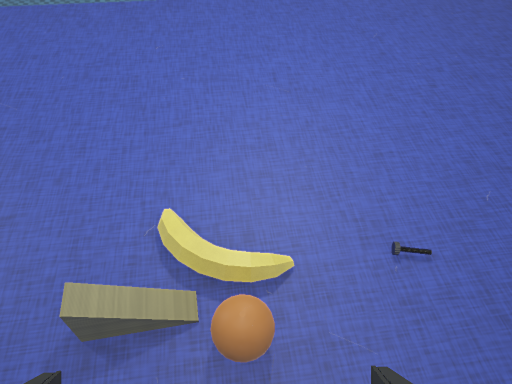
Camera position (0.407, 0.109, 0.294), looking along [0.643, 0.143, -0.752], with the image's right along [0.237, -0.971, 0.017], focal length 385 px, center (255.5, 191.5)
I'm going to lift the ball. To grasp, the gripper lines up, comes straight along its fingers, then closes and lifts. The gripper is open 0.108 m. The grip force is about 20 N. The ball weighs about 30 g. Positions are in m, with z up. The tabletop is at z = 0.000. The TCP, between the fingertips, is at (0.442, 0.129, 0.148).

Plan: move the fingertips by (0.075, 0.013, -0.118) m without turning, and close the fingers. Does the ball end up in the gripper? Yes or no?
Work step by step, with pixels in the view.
Open fingertips: (165, 316) and (317, 314)
Their height above the table: 0.031 m
Way in: clear.
The fingers overlap it by 0.020 m from their tips.
Width at the pads: 0.043 m
Once gripped, the pads press on it about 10° from head-on.
Weight: about 30 g
Center of mass: (242, 327)
The pads can hold that.
Answer: Yes
